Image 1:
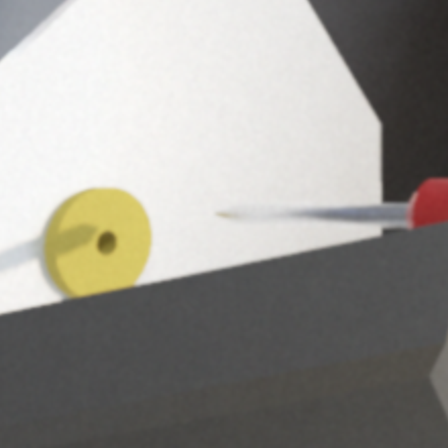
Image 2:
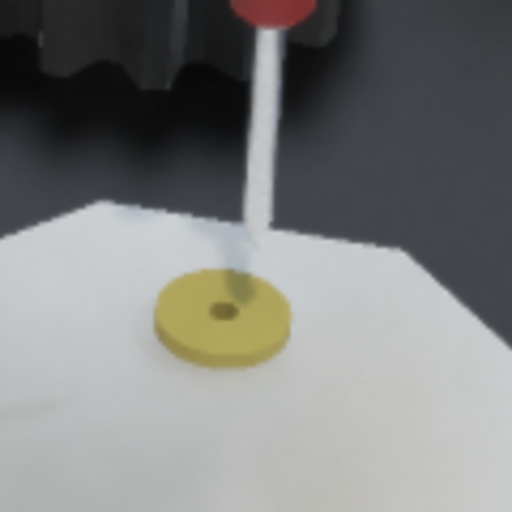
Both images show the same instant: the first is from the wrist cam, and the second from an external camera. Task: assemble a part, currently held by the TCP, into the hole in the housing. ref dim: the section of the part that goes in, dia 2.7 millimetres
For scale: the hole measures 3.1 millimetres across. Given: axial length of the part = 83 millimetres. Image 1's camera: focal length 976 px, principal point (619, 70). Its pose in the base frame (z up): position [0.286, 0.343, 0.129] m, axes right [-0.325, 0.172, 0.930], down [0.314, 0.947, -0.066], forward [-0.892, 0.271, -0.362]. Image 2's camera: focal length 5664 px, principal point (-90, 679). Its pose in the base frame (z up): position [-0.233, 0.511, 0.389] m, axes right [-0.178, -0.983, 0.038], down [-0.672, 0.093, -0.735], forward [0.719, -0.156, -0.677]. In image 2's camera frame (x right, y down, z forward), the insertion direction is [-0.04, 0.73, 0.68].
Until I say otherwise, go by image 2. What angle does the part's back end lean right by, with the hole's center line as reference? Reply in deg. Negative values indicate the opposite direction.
-1.4

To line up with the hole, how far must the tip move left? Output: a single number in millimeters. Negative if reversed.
3

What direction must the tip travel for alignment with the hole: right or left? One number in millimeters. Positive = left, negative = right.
3

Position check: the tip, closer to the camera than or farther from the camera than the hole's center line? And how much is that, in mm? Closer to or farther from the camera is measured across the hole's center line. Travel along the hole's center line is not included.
Closer, 5 mm

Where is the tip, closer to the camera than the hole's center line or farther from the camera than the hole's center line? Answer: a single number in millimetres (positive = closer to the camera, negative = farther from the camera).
5
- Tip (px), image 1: (215, 213)
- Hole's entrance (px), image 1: (107, 243)
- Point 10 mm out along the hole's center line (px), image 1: (168, 242)
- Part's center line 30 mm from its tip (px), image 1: (423, 215)
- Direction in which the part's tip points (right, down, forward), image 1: [-0.94, 0.04, 0.34]
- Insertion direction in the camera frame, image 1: [-0.93, 0.07, 0.36]
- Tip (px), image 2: (255, 249)
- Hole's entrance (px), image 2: (223, 311)
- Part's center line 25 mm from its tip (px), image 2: (269, 50)
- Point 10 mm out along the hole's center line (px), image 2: (230, 234)
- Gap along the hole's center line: 13 mm
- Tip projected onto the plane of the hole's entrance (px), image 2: (245, 345)
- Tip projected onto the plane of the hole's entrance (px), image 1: (139, 214)
